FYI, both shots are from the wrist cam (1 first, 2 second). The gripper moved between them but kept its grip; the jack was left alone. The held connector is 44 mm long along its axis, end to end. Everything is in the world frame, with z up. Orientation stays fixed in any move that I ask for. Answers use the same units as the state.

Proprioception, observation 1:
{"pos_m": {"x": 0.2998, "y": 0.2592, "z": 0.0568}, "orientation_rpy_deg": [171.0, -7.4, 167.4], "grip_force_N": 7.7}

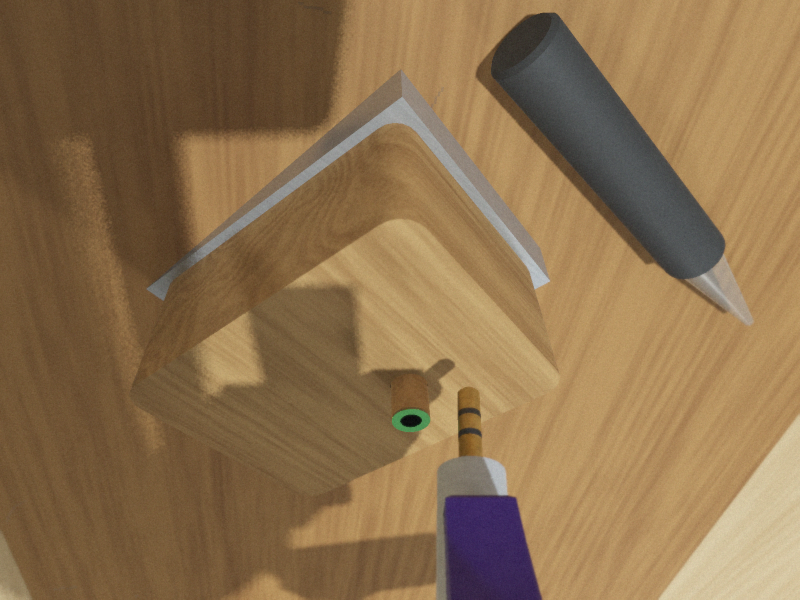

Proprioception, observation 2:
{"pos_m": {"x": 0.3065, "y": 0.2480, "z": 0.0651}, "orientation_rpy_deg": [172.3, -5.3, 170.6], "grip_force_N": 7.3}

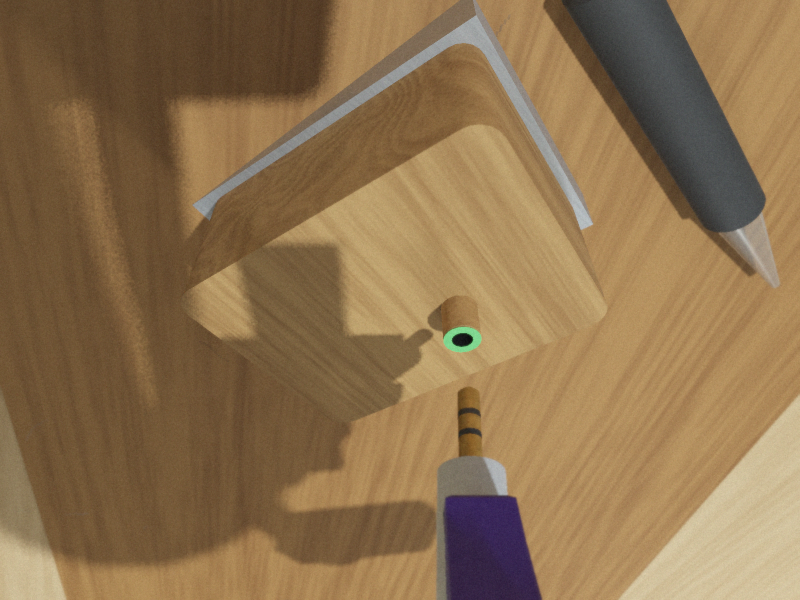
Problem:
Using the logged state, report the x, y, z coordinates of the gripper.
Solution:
{"x": 0.3065, "y": 0.2480, "z": 0.0651}

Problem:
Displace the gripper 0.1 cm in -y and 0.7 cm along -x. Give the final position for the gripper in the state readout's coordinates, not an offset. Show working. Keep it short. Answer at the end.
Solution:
Now at {"x": 0.3065, "y": 0.2480, "z": 0.0651}
Move by {"x": -0.0070, "y": -0.0010, "z": 0.0000}
x: 0.3065 - 0.0070 = 0.2995
y: 0.2480 - 0.0010 = 0.2470
z: 0.0651 + 0.0000 = 0.0651
So: {"x": 0.2995, "y": 0.2470, "z": 0.0651}

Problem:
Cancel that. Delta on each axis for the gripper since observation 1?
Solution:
{"x": 0.0067, "y": -0.0112, "z": 0.0083}
